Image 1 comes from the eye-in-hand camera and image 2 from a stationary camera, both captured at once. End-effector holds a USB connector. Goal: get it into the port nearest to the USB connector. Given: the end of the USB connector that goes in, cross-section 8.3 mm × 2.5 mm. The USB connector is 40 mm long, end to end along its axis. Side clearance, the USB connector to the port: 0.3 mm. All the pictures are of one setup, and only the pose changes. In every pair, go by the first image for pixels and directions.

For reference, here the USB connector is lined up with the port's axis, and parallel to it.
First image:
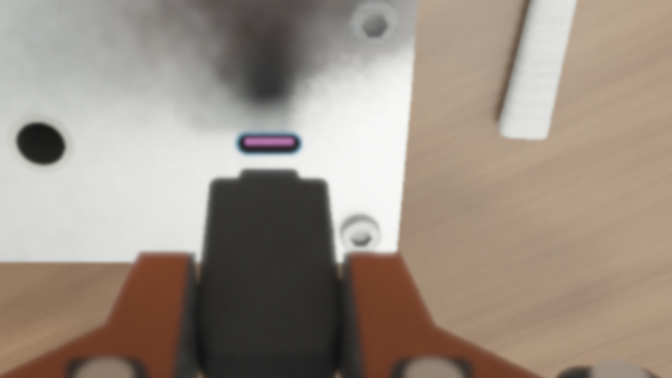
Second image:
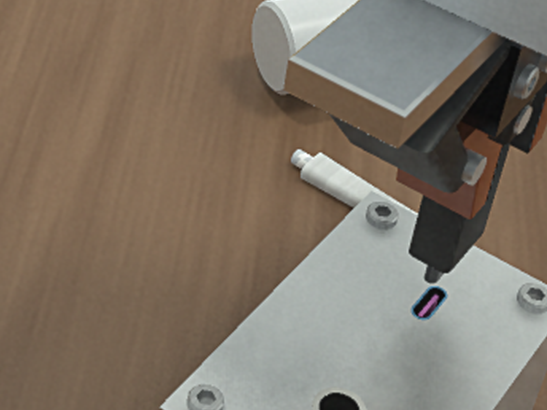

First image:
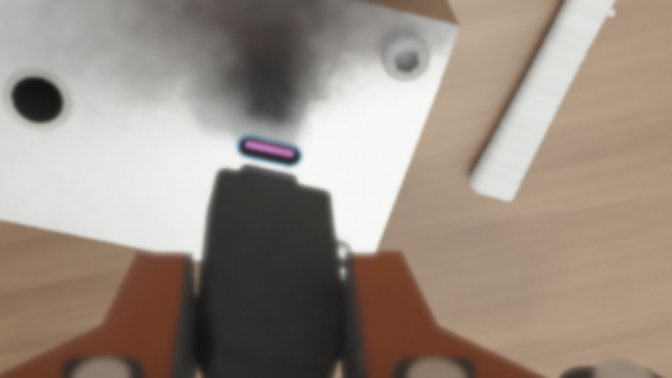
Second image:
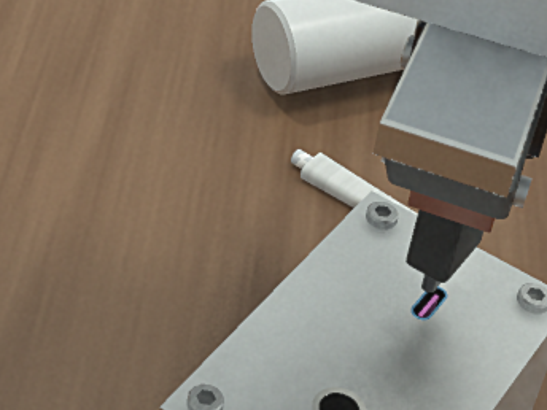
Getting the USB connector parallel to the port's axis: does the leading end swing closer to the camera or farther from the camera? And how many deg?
0.0 degrees
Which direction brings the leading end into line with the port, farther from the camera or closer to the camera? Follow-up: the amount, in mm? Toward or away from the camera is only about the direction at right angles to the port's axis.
0 mm
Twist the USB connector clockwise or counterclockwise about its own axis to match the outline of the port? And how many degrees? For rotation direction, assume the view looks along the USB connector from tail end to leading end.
0.0 degrees
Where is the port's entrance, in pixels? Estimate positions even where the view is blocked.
(269, 151)
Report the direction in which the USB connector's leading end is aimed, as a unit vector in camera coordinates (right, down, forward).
[0.00, -0.55, 0.84]

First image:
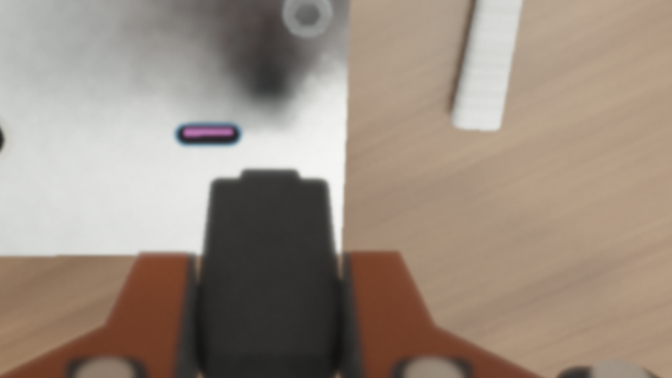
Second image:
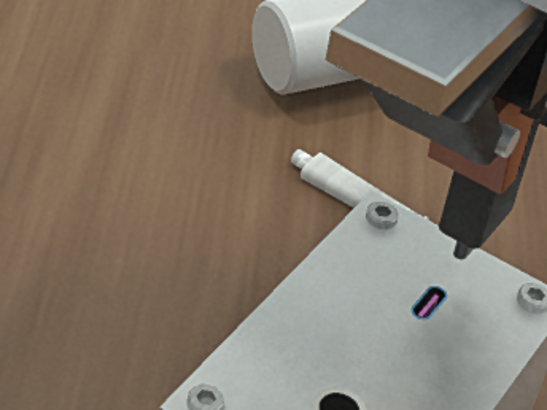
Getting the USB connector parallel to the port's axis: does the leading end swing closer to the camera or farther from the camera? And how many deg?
0.0 degrees
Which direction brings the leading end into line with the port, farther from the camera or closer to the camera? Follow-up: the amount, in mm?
1 mm closer
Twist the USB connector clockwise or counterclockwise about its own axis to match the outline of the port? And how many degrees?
0.4 degrees counterclockwise
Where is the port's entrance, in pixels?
(208, 134)
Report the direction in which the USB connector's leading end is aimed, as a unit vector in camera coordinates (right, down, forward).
[0.00, -0.55, 0.84]

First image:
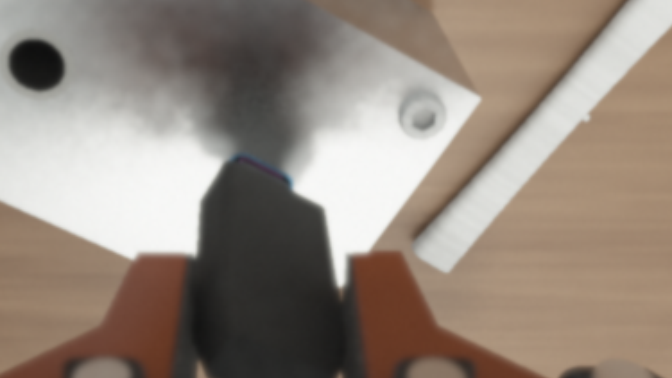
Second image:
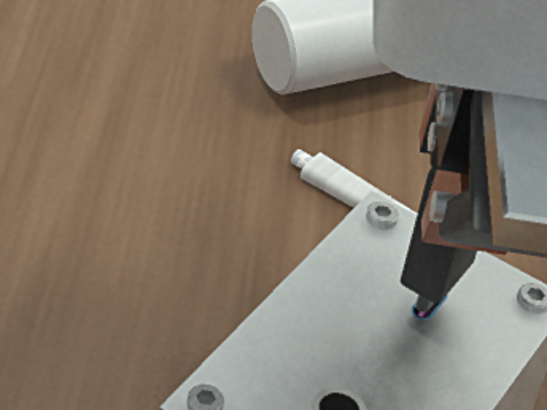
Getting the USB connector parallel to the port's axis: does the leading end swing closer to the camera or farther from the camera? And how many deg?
0.1 degrees farther
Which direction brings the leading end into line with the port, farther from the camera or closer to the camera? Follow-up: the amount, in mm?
0 mm
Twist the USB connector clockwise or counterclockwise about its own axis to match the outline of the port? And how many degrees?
0.0 degrees
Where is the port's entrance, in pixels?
(261, 175)
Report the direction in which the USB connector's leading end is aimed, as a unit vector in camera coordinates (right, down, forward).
[-0.03, -0.53, 0.85]
